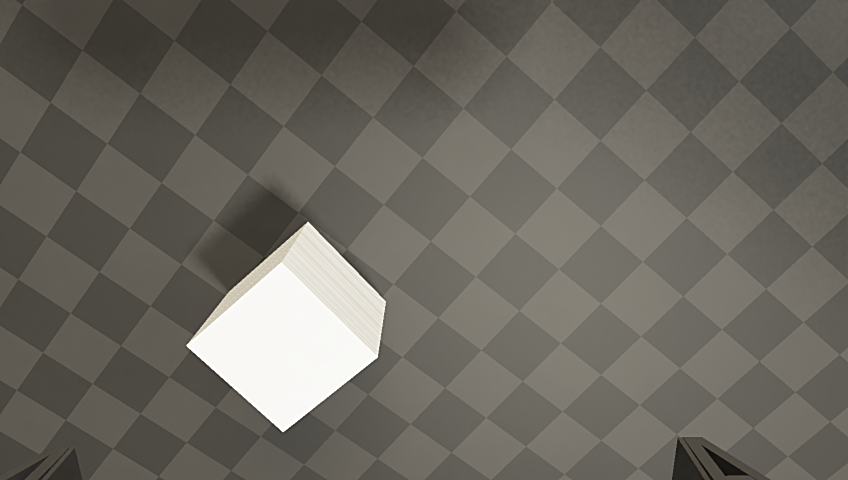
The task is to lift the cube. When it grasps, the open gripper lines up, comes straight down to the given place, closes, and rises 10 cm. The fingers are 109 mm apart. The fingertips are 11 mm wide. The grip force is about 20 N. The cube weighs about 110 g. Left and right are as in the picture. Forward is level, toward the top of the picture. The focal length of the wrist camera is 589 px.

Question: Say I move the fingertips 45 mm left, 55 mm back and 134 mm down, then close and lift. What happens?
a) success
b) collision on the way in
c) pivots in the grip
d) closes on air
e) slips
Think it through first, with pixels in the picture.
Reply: Open fingertips: (171, 363) and (426, 359)
Their height above the table: 18 mm
Way in: clear.
The fingers overlap it by 32 mm from their tips.
They meet a corner or a slope.
That's too steep for friction to hold.
Answer: e
